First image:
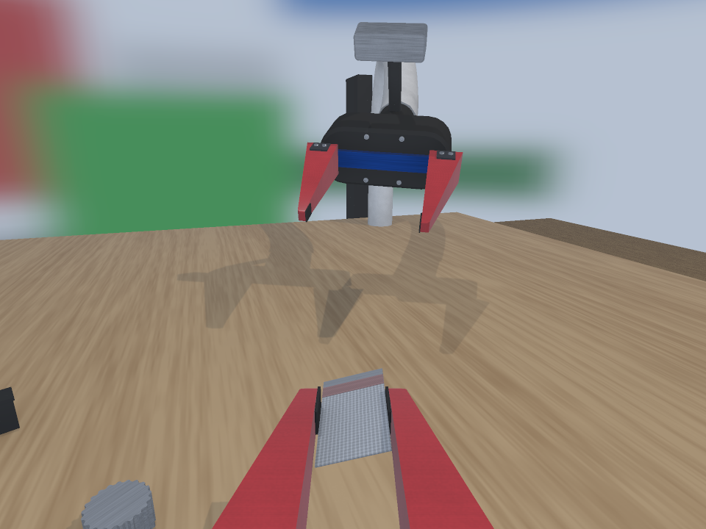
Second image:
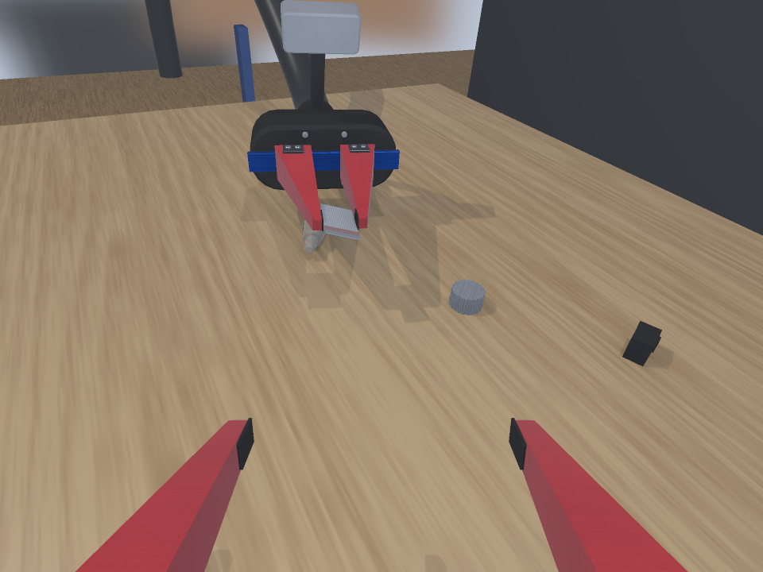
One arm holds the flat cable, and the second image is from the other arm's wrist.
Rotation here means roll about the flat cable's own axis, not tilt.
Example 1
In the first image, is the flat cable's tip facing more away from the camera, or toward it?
away
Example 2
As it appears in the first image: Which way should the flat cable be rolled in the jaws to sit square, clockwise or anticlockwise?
clockwise
